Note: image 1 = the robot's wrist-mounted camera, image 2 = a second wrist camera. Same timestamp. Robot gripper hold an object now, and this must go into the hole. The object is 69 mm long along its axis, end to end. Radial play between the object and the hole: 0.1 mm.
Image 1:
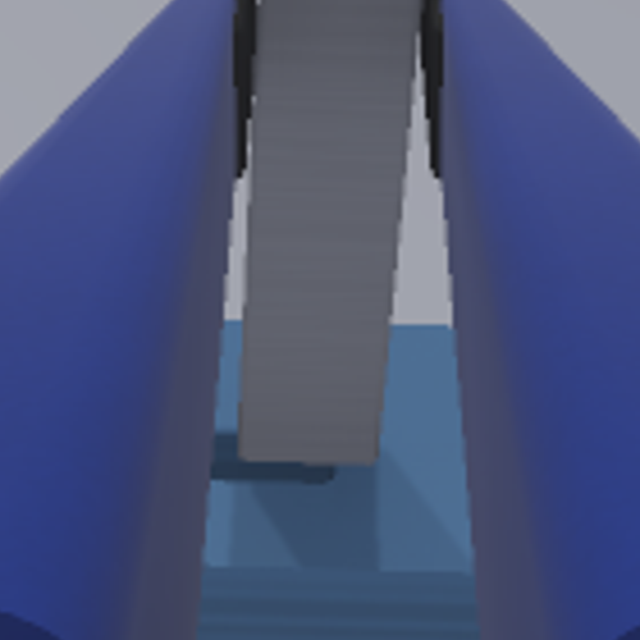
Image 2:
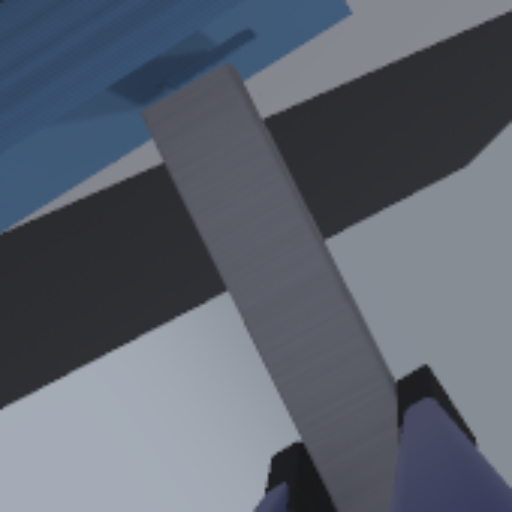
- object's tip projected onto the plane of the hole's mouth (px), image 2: (181, 78)
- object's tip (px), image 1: (307, 438)
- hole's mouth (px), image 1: (262, 455)
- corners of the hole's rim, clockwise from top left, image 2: (158, 84), (248, 27), (258, 37), (170, 92)
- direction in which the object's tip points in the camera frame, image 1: [-0.05, 0.82, 0.57]
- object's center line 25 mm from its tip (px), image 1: (321, 247)
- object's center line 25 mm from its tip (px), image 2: (276, 264)
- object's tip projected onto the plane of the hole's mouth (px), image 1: (307, 453)
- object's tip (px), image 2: (189, 92)
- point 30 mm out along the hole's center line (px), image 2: (327, 263)
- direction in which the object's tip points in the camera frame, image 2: [-0.45, -0.88, 0.15]

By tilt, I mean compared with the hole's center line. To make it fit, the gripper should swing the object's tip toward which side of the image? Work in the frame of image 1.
Right
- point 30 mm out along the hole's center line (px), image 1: (257, 211)
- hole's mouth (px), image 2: (208, 60)

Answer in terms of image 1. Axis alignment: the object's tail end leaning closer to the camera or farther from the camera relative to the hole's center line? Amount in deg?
3° closer

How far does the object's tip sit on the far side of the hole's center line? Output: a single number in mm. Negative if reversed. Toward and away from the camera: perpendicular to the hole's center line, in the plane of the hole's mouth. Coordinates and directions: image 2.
0.8

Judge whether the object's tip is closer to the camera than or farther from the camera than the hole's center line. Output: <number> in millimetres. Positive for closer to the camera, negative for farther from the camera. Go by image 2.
-0.8

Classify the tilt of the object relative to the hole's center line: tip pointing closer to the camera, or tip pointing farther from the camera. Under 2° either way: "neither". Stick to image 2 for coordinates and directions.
farther

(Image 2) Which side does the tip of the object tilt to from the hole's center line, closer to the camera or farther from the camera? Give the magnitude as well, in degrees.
3° farther

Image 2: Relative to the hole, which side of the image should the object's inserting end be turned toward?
Left
